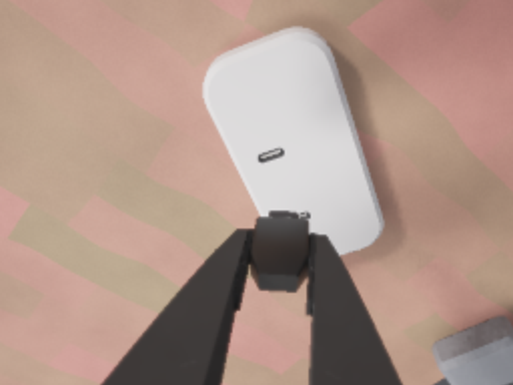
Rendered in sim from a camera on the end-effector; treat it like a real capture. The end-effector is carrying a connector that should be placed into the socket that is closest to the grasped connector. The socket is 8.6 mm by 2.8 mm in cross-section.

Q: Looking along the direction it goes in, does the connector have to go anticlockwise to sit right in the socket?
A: Yes
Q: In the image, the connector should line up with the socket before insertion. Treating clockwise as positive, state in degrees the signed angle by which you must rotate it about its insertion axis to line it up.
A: -22°
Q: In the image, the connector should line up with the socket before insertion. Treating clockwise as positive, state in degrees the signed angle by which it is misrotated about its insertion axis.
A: +22°
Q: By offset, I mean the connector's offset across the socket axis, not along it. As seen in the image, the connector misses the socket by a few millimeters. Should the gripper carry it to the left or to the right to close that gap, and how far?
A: To the left, 3.4 mm
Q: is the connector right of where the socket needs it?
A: yes
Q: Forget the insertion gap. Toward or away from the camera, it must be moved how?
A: Toward the camera
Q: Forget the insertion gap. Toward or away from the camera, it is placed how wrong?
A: Too far away from the camera
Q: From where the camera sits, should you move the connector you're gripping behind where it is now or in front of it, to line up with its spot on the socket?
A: In front
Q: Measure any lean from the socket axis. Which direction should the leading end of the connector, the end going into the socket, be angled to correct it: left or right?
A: left
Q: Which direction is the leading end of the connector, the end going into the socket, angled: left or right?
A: right
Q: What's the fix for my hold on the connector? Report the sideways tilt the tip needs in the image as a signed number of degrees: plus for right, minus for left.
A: -4°
